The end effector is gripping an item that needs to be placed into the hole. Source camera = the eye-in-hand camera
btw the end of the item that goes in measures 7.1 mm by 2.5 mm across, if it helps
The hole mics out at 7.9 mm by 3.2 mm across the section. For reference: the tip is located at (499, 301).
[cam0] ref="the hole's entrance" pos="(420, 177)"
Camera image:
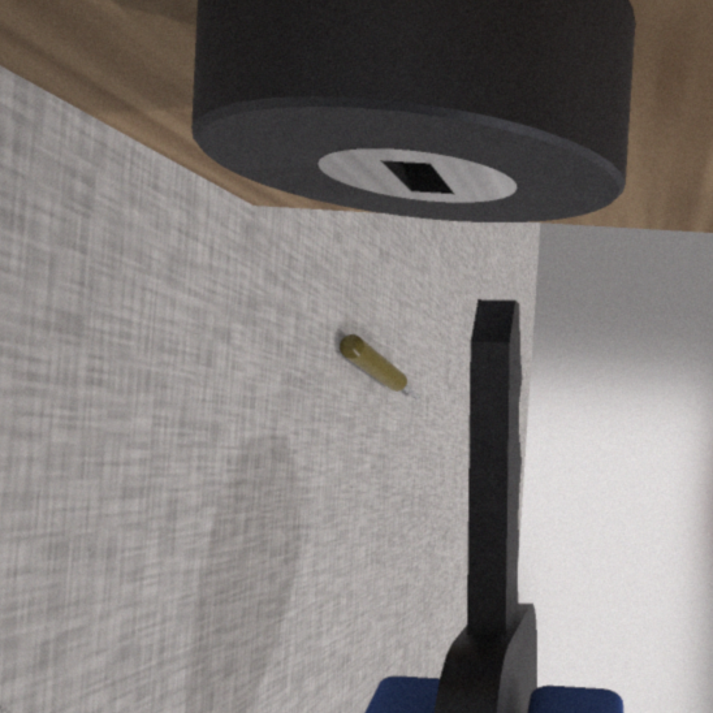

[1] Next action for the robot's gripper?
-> Swing the item's rear end 2.4° to the left, pivoting on its tip. Shift the item 6 mm to the left and 3 mm further from the camera. Then guide it straight in.
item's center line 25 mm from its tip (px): (494, 675)
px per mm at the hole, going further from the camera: 3.7
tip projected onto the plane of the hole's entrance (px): (506, 176)
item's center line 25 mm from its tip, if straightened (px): (478, 674)
